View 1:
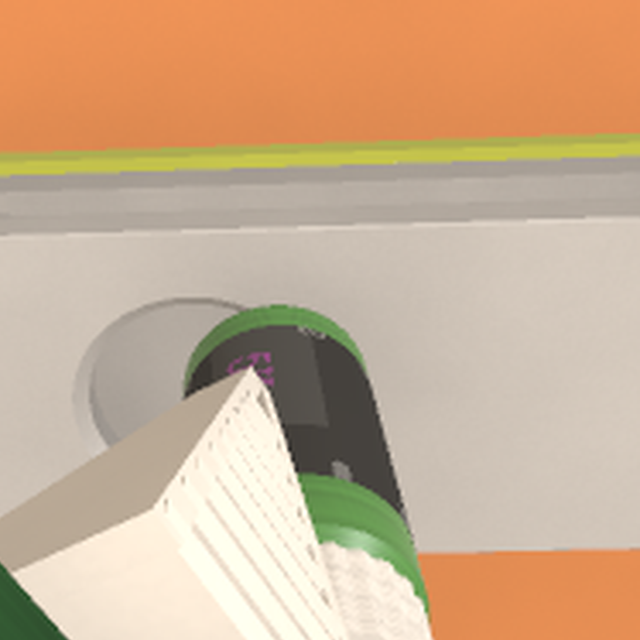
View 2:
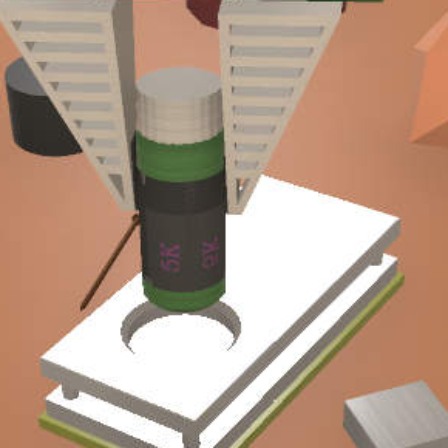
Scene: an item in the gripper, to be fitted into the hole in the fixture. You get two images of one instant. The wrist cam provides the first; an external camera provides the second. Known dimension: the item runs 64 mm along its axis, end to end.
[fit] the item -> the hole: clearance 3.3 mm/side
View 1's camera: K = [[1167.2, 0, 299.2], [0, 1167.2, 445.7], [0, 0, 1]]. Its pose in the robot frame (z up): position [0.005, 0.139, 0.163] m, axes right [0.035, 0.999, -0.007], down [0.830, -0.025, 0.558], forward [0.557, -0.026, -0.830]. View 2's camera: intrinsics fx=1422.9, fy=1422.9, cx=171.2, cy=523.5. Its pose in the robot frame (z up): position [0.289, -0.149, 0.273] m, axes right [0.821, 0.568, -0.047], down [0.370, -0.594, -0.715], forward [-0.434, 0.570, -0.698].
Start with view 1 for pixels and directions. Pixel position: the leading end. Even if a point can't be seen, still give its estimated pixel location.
[275, 382]
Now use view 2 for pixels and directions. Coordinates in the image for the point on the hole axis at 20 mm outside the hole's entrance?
[177, 270]
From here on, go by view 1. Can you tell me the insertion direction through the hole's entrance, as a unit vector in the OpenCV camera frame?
[0.01, -0.56, 0.83]
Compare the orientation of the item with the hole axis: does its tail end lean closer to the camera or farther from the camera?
closer
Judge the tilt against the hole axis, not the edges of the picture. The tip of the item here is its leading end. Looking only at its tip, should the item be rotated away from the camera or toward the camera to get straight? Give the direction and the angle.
Toward the camera, 3°
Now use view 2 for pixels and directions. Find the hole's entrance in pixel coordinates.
[180, 328]
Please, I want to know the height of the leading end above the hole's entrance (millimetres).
3
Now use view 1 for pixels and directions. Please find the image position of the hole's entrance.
[199, 410]
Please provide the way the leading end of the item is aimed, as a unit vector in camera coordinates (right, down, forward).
[-0.08, -0.52, 0.85]
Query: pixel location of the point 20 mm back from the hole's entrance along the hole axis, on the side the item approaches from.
[186, 495]
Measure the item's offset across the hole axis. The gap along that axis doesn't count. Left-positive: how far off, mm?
-10 mm
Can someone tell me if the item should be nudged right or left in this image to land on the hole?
It should be nudged left.
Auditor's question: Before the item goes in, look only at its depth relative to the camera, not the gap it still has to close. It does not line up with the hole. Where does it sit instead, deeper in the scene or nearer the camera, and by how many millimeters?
Nearer the camera, 8 mm
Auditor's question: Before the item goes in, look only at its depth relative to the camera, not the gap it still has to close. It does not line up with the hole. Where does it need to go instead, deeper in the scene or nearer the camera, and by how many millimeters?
Deeper in the scene, 8 mm
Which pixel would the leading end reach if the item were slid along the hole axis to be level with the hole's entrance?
[275, 371]
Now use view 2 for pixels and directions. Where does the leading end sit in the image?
[184, 294]
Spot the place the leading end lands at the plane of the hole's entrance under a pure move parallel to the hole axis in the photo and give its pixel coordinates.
[185, 302]
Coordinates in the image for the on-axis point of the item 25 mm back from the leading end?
[182, 217]
